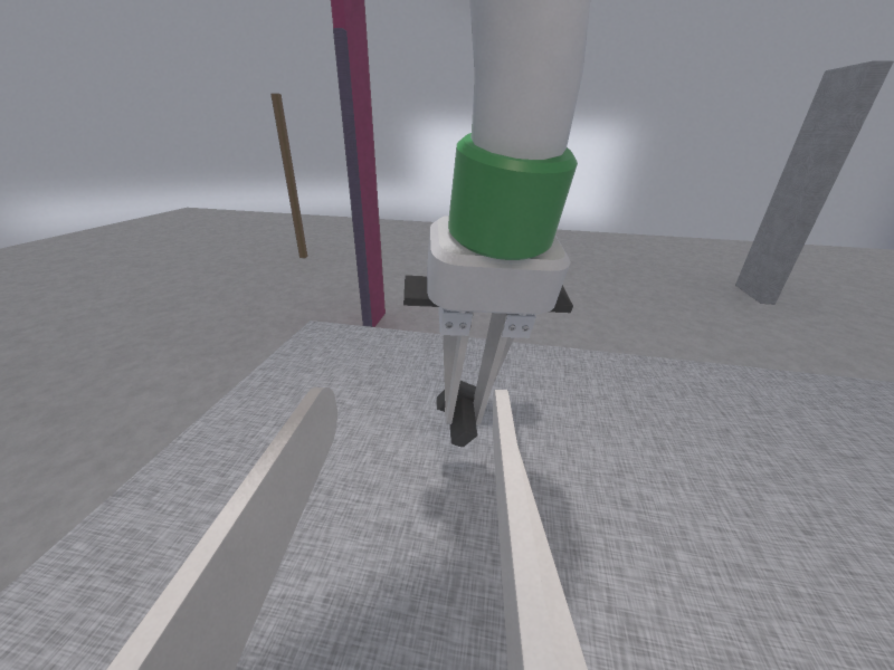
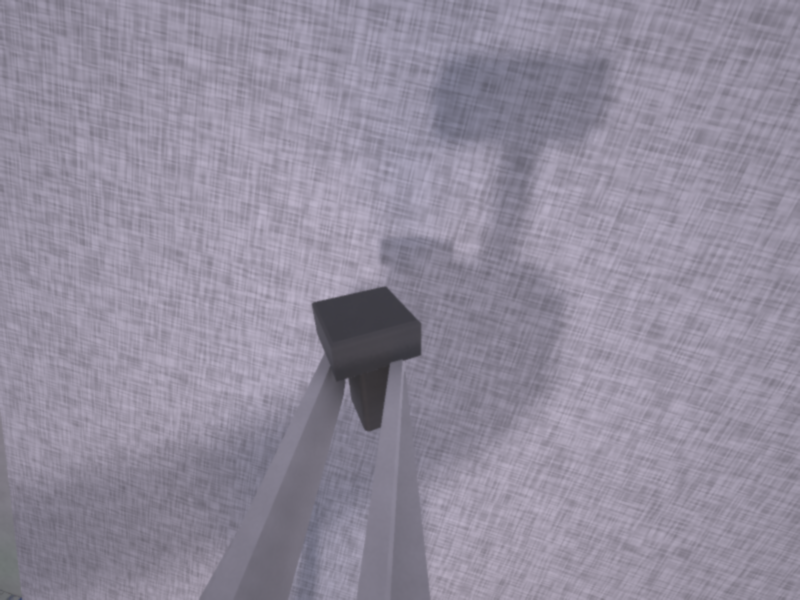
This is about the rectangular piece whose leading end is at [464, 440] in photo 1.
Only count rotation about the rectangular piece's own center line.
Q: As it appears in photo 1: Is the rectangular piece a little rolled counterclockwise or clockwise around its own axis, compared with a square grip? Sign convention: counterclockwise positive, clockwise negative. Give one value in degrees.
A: -27
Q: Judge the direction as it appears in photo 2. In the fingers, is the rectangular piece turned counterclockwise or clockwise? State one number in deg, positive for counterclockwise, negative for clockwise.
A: +27
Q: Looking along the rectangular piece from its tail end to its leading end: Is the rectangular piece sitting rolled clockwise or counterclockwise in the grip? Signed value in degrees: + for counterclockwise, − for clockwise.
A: +27
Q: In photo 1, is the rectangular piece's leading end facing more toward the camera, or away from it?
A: toward
